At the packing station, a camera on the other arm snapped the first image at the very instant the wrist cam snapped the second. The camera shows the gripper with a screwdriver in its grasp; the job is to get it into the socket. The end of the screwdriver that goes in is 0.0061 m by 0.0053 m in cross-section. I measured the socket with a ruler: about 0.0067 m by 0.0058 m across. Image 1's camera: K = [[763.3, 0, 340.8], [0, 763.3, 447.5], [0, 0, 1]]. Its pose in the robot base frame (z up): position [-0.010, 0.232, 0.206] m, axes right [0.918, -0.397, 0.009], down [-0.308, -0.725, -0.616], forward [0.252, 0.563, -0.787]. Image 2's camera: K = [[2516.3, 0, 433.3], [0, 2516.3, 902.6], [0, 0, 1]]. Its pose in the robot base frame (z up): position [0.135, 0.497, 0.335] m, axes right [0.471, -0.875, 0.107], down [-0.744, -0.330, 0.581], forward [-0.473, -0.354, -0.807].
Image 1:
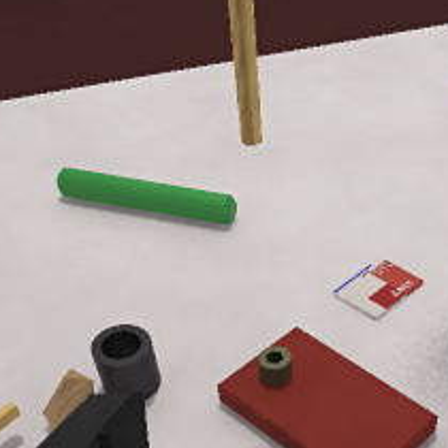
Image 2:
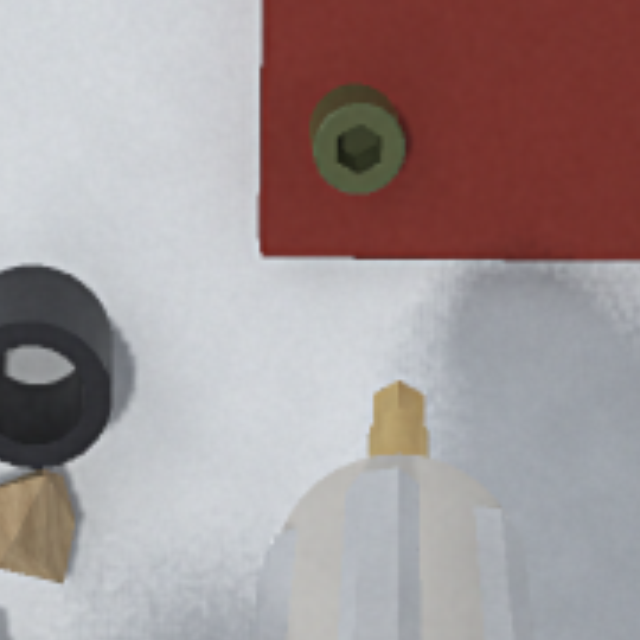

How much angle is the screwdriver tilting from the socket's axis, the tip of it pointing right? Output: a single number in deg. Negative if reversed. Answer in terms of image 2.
4.0
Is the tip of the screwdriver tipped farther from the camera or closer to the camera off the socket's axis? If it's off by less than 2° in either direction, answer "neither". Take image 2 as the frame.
farther
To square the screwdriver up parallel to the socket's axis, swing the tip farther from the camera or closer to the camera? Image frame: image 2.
closer
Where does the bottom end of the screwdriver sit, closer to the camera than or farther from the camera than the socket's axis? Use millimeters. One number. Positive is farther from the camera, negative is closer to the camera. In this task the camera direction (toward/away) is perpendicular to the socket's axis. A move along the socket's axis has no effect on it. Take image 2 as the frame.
-1.5
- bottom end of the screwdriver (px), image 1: (251, 142)
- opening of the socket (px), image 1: (274, 357)
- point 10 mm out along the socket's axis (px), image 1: (272, 337)
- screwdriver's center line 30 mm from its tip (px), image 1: (242, 23)
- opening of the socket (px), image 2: (359, 150)
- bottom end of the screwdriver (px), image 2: (398, 407)
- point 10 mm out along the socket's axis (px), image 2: (366, 176)
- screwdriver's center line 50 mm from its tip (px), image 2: (398, 587)
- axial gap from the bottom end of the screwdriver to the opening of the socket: 82.1 mm
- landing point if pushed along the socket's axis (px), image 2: (338, 144)
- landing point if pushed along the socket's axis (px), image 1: (270, 352)
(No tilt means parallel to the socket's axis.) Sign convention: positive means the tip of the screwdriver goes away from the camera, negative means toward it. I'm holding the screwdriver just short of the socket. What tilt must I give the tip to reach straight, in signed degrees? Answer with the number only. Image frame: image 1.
8.4
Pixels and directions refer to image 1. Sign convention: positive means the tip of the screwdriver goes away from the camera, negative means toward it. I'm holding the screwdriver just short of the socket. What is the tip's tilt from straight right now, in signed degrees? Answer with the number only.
-8.4
